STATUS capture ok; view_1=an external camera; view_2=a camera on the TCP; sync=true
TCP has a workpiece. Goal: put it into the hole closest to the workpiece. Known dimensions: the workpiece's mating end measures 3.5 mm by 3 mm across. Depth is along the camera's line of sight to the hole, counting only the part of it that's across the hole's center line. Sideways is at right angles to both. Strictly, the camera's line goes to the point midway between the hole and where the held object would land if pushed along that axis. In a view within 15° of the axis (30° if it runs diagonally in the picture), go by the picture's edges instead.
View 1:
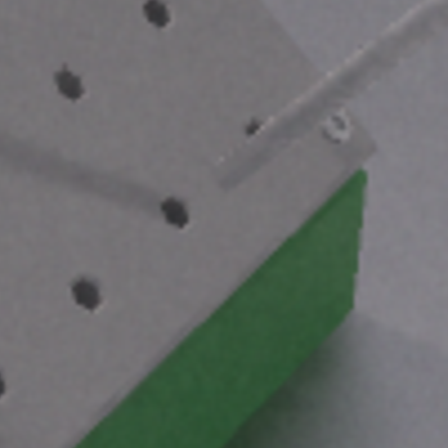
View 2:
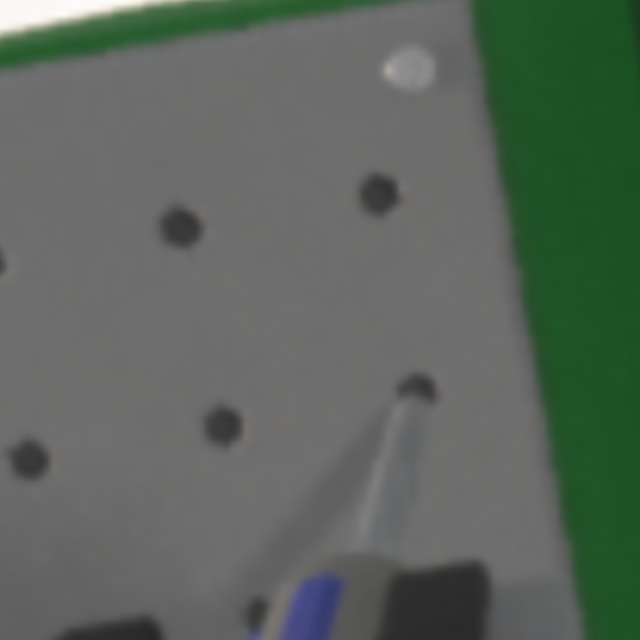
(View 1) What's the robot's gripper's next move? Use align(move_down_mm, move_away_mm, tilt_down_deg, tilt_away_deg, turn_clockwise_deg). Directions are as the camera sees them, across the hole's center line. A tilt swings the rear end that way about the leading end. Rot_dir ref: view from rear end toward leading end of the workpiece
align(0.0, 0.0, 0, 0, 0)

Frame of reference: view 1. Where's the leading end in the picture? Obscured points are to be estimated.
(221, 177)

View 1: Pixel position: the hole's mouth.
(177, 211)

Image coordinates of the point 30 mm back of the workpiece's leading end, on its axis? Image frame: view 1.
(400, 41)

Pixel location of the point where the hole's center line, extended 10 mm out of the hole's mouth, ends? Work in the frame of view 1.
(232, 169)

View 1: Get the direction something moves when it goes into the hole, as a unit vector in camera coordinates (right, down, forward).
[-0.63, 0.34, 0.70]

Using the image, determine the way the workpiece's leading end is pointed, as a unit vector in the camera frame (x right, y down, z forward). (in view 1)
[-0.63, 0.34, 0.70]

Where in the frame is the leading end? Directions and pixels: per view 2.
(413, 413)

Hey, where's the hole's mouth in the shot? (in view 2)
(418, 394)

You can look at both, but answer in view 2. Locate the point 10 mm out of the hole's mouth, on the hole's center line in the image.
(412, 417)

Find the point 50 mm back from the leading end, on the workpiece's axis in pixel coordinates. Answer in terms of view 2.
(376, 561)

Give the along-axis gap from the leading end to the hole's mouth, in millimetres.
8.1 mm

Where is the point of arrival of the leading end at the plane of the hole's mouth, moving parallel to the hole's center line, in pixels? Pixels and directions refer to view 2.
(417, 394)

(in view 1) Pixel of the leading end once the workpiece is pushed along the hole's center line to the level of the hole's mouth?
(177, 211)
